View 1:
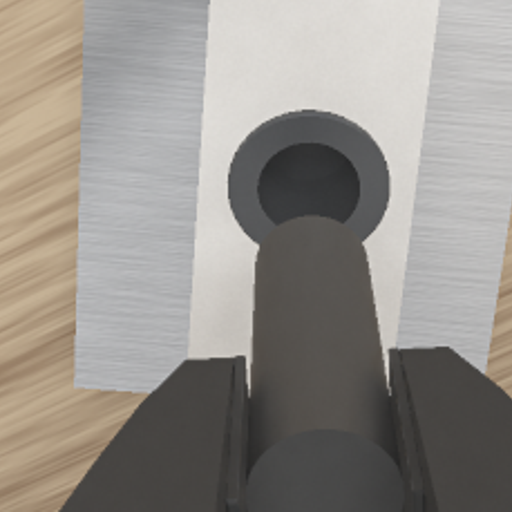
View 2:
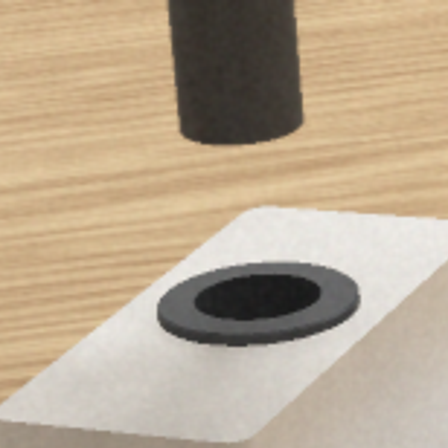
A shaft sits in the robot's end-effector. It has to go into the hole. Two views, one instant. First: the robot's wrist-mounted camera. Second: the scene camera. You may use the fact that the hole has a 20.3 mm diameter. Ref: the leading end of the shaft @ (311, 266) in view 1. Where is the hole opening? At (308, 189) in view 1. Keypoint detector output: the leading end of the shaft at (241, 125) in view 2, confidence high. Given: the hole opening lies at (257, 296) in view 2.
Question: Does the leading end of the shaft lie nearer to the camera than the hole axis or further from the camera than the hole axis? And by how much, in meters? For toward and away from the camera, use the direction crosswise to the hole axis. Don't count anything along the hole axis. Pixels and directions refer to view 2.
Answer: further, 0.0003 m
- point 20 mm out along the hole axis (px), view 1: (311, 243)
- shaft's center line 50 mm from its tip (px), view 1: (324, 495)
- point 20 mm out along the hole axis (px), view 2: (246, 175)
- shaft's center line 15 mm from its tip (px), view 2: (233, 30)
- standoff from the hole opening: 0.0279 m
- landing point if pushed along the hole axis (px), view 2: (257, 296)
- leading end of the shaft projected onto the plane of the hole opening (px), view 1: (307, 188)
